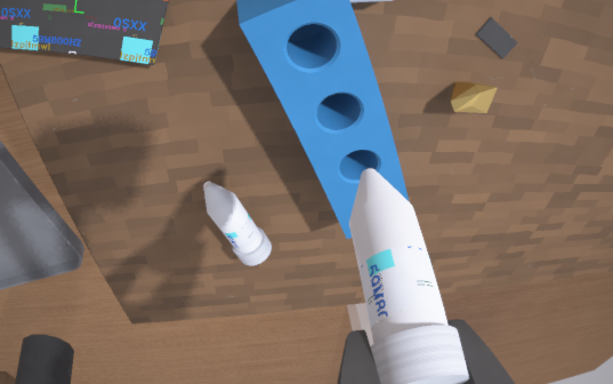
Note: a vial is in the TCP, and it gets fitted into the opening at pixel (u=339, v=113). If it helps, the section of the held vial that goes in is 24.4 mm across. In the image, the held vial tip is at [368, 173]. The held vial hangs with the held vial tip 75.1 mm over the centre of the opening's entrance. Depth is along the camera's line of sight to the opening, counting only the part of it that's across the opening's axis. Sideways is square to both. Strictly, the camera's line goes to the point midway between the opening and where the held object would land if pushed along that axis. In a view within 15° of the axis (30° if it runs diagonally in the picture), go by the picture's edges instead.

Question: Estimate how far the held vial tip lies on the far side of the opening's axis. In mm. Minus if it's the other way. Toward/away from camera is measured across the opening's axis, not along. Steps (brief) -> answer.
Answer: Tip at [368, 173], opening at [339, 113]
Gap along the axis ≈ 75.1 mm
Pushed straight in, it lands at [330, 80]
Its miss has a component of 33.8 px toward the camera
Scale that way ≈ 1.53 px/mm
Offset = 33.8 / 1.53 = 22.1 mm
Final answer: -22.1

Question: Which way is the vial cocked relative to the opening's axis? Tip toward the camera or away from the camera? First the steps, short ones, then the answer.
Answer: If it were straight, the vial would be seen about 45° from end-on
It's seen about 50° from end-on
Its rear end leans 50 - 45 = 5° away from the camera, so its tip points toward the camera
Final answer: toward

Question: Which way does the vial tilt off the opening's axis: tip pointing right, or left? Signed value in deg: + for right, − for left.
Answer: 3

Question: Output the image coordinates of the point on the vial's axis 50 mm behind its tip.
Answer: [399, 287]

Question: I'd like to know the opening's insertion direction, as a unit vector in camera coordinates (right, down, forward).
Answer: [-0.09, -0.81, 0.58]

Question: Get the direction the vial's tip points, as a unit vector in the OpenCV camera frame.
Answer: [-0.08, -0.87, 0.49]

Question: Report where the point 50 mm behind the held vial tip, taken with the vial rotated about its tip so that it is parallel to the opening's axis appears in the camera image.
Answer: [405, 278]

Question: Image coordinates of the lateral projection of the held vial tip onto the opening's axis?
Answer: [375, 210]

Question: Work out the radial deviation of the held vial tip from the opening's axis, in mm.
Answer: 22.3 mm
